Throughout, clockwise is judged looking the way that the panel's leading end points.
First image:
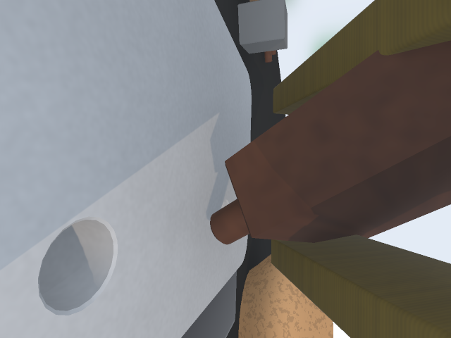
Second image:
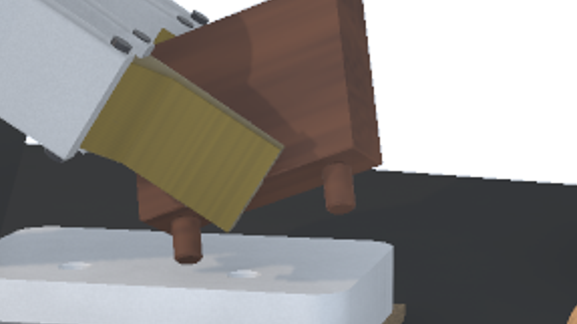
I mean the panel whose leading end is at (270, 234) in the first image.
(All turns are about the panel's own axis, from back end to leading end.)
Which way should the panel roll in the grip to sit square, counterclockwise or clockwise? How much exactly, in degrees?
Counterclockwise, 15°
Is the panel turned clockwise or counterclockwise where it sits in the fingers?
Clockwise
